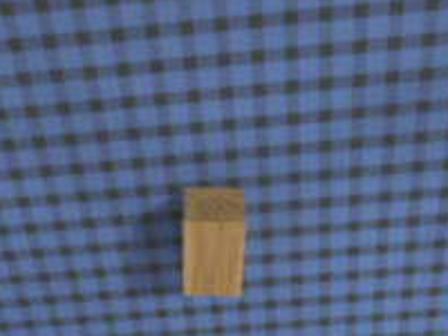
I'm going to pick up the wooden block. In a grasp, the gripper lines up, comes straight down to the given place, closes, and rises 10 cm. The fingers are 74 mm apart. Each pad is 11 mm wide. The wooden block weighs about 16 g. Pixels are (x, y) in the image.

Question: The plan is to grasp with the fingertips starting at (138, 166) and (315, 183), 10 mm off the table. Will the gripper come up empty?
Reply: Yes
